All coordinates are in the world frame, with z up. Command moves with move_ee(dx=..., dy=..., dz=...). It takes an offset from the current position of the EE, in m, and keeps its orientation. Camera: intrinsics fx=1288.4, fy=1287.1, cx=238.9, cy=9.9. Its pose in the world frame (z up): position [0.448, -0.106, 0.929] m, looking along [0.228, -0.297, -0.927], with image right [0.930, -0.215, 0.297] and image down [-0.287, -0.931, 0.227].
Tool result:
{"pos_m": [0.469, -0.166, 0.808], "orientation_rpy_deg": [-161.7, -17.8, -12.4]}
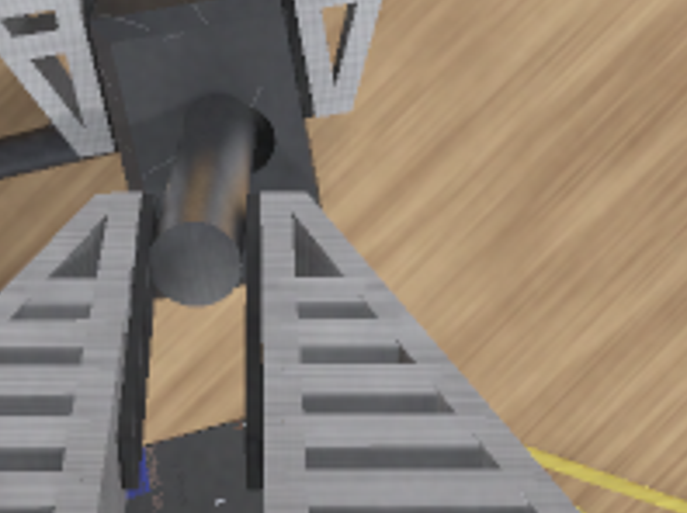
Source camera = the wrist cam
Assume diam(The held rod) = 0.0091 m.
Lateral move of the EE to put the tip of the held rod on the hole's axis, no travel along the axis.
move_ee(dx=0.001, dy=-0.003, dz=0.000)
